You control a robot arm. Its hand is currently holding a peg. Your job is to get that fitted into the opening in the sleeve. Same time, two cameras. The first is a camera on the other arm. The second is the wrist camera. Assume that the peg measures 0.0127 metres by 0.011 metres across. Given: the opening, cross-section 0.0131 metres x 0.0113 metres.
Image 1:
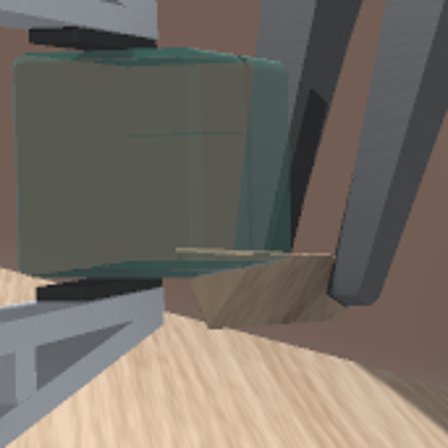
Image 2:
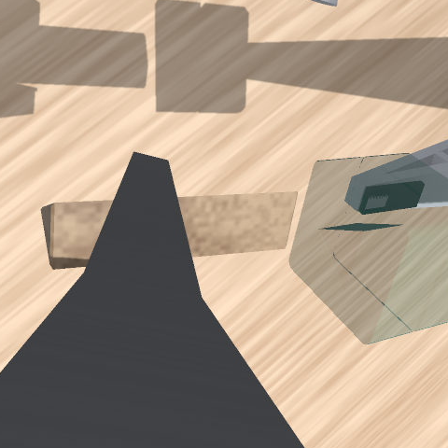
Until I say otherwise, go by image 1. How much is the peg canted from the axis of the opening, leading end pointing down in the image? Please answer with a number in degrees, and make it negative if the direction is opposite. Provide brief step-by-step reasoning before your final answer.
Leading end at (211, 276)
30 mm back along its center line: (305, 277)
If it were straight, that would be at (304, 258)
The difference has a component of 18.5 px down in the image
At about 6.19 px/mm, that's 18.5 / 6.19 = 3.0 mm
Its back end leans asin(3.0 / 30) = 6° that way, so its leading end points up in the image
Answer: -6

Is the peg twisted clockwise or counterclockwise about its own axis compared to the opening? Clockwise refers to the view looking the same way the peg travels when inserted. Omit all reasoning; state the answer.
counterclockwise

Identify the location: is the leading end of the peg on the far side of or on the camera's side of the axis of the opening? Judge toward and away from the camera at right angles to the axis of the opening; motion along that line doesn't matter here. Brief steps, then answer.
Image 1: leading end at (211, 276), opening at (205, 162)
Image 2: leading end at (284, 212), opening at (341, 250)
Let g be the gap along the axis, d the offset away from image 1's camera, and s the offset downward in image 1
s ≈ 15.6 mm
In image 1 it looks 0.4 mm out along the axis: 0.49 g - 0.87 d + 0.08 s = 0.4
In image 2 it looks 9.6 mm out along the axis: 0.78 g + 0.44 d + 0.44 s = 9.6
Solving: g = 2.2 mm, d = 2.2 mm
Answer: far side
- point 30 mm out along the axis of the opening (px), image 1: (301, 161)
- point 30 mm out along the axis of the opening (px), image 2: (195, 276)
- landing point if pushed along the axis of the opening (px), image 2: (293, 210)
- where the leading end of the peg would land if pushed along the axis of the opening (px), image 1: (202, 278)

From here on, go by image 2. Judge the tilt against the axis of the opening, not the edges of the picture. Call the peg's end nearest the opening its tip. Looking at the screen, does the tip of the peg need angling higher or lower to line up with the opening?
Higher

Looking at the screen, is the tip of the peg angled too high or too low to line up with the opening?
Too low
